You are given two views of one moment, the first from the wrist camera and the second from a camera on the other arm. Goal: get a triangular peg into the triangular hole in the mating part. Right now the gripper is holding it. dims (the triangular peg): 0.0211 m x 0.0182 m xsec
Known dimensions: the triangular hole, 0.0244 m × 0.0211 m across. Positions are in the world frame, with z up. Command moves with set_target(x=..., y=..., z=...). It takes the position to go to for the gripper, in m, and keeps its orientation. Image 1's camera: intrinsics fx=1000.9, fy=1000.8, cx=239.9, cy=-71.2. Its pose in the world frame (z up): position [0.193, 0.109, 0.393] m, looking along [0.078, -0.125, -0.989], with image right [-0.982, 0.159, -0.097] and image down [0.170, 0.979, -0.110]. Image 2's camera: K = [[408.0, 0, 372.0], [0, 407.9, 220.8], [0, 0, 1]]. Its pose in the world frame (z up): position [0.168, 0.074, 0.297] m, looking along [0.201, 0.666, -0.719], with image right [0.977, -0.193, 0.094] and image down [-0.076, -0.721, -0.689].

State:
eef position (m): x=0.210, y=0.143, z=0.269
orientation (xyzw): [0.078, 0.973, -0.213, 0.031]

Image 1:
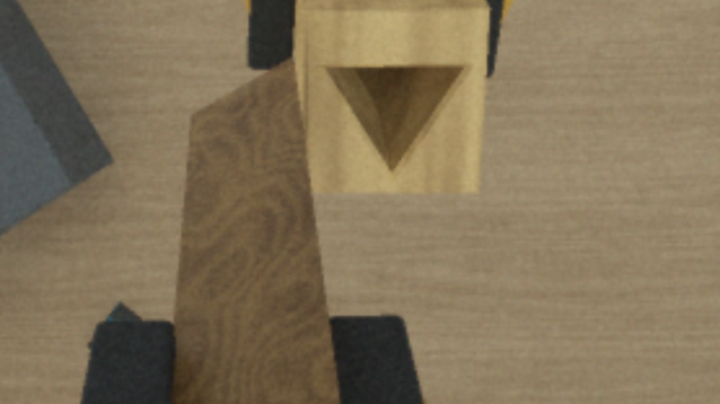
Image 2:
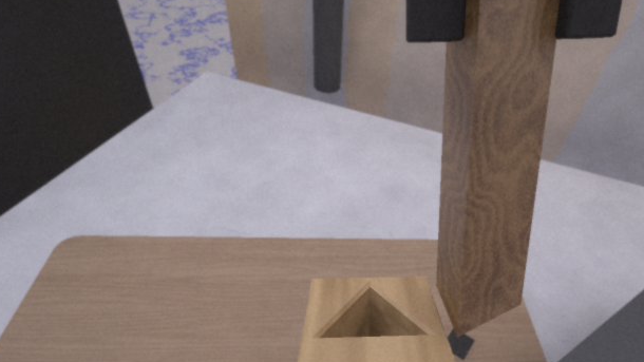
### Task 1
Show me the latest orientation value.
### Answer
[0.078, 0.973, -0.213, 0.031]
